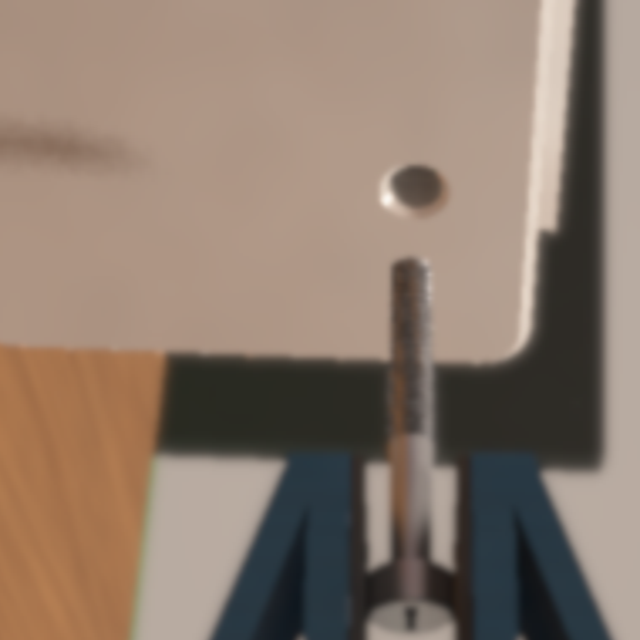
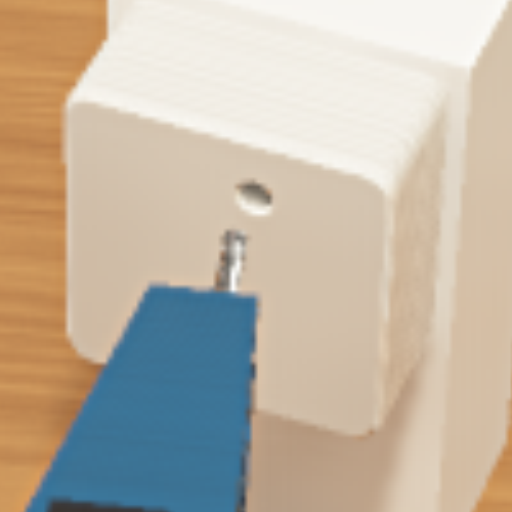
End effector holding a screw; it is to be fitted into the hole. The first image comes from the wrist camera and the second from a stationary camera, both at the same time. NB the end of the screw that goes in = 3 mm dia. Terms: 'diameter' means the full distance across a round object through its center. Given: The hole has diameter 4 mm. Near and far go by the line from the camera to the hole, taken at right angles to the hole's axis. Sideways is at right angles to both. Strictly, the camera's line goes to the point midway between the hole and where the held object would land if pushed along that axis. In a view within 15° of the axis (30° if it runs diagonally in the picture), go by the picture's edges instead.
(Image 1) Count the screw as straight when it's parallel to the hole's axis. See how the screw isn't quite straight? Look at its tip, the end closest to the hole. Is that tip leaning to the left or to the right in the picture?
Left
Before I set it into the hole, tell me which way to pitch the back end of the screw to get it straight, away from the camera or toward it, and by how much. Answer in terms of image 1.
Toward the camera by 14.0°
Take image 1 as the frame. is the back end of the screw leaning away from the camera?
yes
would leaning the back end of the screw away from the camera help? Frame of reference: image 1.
no
